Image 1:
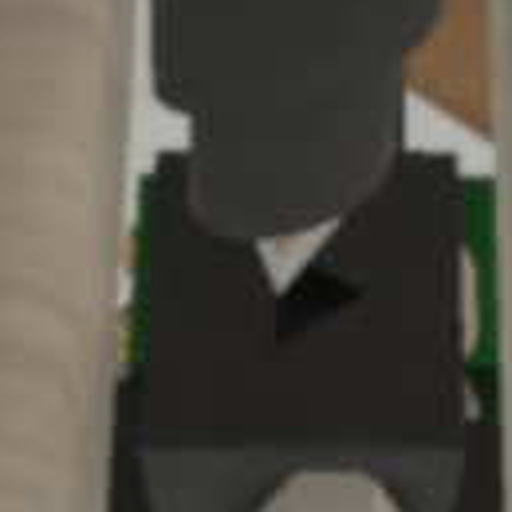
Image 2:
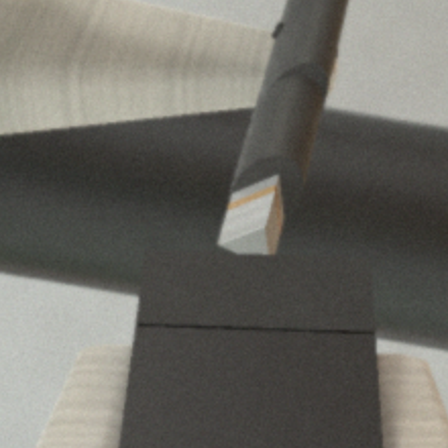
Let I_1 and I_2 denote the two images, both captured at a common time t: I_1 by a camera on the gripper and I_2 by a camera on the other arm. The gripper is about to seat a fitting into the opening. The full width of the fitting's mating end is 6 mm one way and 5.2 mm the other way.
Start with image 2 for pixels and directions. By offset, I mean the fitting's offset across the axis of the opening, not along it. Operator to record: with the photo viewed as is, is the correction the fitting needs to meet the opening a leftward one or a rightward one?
Rightward
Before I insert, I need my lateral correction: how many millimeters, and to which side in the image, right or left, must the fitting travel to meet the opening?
1 mm, right
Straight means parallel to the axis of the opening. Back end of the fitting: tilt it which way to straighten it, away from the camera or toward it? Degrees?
Away from the camera, 2°
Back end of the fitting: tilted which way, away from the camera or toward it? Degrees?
Toward the camera, 2°
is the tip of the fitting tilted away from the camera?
yes
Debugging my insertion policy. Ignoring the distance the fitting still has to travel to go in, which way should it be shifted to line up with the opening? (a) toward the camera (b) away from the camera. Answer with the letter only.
a
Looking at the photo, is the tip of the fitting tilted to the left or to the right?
To the left.
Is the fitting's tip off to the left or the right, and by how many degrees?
The left, 9°
